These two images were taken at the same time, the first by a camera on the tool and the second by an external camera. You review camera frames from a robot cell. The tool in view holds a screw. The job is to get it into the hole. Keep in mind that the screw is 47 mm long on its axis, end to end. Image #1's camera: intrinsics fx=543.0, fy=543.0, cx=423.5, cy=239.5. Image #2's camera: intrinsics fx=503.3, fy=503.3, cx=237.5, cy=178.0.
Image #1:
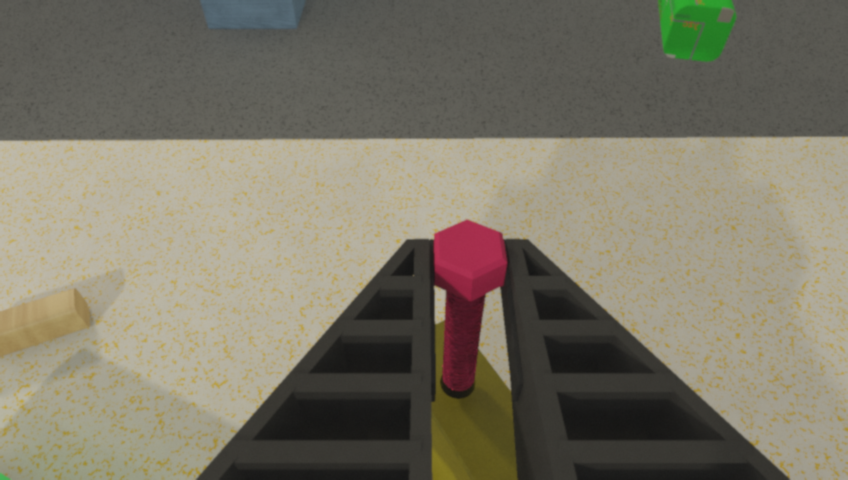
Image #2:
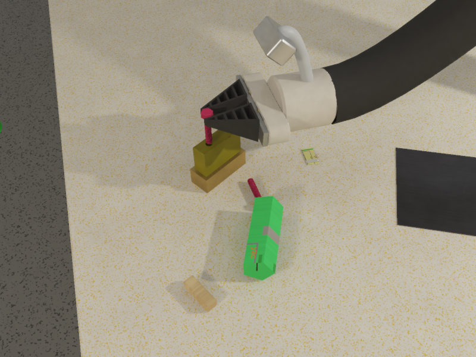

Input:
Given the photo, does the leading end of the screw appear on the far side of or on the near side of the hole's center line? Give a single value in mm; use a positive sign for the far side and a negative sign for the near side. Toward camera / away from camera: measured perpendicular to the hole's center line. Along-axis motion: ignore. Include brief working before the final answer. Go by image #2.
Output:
Image #2: tip at [209, 141], hole at [209, 143]
Image #1: tip at [458, 376], hole at [457, 382]
Let g be the gap along the axis, d the offset away from image #2's camera, and s the offset to the right in image #2
s ≈ 0.2 mm
In image #2 it looks 2.3 mm out along the axis: 0.72 g + 0.69 d = 2.3
In image #1 it looks 0.0 mm across the axis (right is positive): 1.0 d - 0.06 s = 0.0
Solving: g = 3.2 mm, d = 0.0 mm
Final answer: 0.0
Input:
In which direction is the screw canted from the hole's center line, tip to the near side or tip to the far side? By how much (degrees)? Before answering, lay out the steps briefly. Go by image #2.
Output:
If it were straight, the screw would be seen about 46° from end-on
It's seen about 46° from end-on
Its upper end leans 46 - 46 = 0°
Final answer: 0°
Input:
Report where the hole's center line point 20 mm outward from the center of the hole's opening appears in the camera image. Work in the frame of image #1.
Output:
[462, 337]
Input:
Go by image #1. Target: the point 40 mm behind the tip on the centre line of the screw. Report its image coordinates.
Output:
[467, 270]
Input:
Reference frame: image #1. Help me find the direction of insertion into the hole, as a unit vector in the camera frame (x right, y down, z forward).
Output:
[0.00, 0.68, 0.73]
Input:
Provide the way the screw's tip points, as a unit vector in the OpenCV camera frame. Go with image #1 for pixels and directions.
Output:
[0.00, 0.68, 0.73]
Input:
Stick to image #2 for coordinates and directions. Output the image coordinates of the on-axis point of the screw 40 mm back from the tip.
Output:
[207, 116]
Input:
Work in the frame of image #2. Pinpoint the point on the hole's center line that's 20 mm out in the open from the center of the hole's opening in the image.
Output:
[208, 131]
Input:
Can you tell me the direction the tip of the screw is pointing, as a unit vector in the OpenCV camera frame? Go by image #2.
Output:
[0.01, 0.67, 0.74]
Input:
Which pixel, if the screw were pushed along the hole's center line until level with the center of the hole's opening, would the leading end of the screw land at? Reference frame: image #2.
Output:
[209, 143]
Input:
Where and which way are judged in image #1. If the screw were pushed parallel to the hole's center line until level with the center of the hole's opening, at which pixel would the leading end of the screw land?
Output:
[457, 382]
